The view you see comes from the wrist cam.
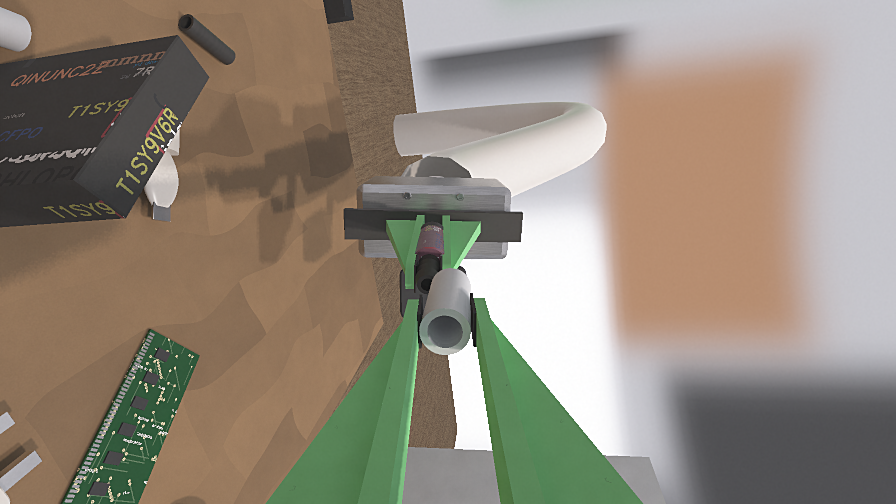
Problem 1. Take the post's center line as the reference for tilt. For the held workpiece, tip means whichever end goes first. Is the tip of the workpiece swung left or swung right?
It's swung right.
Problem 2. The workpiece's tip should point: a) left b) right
a
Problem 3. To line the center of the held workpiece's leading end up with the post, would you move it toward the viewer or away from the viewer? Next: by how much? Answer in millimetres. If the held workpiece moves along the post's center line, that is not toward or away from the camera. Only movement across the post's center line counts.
toward, 0.2 mm
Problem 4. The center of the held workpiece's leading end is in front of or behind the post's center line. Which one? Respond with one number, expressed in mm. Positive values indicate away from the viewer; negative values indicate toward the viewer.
0.2
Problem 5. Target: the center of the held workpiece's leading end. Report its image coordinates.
(451, 286)
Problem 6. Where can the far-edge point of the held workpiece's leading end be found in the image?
(450, 305)
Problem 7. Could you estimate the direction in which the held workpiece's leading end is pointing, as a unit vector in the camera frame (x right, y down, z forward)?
[0.06, -0.28, 0.96]
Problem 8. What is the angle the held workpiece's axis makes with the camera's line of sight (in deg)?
21°
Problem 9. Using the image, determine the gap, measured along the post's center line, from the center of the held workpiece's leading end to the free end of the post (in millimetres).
1.3 mm
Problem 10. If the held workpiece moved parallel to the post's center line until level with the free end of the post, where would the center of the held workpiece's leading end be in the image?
(451, 285)
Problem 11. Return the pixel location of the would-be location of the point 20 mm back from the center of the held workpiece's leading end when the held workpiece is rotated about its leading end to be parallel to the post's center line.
(452, 307)
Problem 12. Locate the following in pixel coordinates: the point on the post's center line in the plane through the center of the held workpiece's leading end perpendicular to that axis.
(427, 285)
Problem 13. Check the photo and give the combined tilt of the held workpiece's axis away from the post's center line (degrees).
4°
